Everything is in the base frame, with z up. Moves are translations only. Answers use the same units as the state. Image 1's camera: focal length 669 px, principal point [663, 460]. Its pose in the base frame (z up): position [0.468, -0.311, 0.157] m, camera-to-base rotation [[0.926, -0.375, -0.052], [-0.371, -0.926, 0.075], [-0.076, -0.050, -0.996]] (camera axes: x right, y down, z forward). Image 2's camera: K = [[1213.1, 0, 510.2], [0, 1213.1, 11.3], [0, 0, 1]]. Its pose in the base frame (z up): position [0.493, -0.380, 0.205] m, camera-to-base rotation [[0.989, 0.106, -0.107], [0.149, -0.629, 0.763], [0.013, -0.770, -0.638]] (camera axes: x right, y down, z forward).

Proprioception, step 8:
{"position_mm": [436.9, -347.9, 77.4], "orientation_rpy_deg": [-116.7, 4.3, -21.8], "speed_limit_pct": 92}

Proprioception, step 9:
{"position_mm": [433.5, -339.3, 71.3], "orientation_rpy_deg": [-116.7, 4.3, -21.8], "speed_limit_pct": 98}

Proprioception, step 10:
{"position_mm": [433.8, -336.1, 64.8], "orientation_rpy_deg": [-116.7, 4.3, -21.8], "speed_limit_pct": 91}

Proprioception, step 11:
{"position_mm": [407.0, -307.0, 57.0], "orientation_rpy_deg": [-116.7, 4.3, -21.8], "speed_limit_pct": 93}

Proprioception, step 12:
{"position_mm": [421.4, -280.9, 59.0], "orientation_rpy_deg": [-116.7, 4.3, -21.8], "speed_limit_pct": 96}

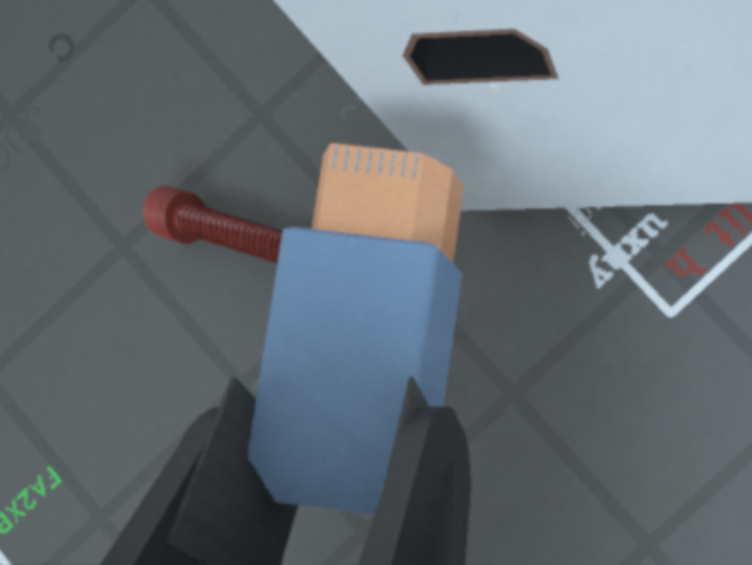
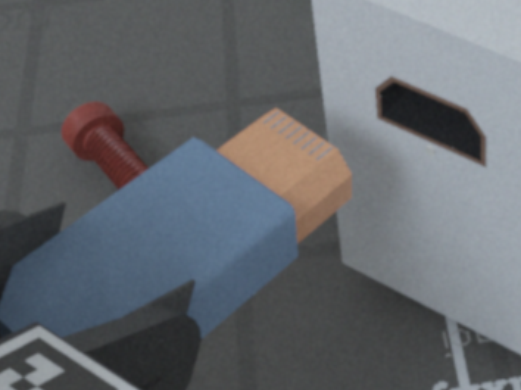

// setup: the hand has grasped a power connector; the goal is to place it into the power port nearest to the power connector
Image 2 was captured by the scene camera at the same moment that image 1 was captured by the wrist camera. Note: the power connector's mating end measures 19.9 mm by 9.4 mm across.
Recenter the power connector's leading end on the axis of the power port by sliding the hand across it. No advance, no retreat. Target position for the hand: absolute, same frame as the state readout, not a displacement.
[434.0, -286.0, 59.7]
